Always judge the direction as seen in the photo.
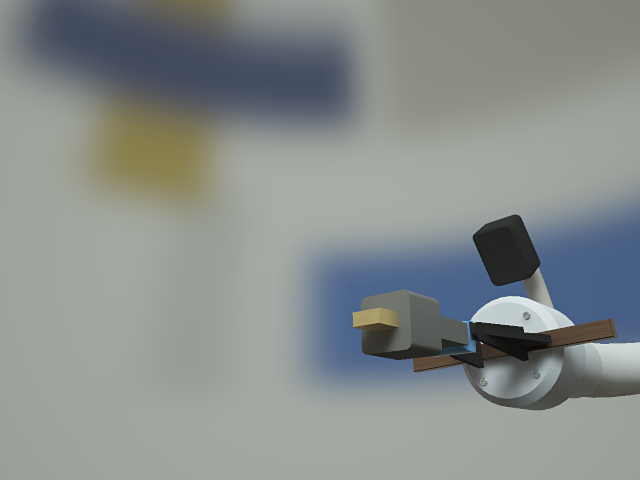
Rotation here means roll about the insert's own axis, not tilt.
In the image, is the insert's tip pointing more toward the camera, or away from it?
toward
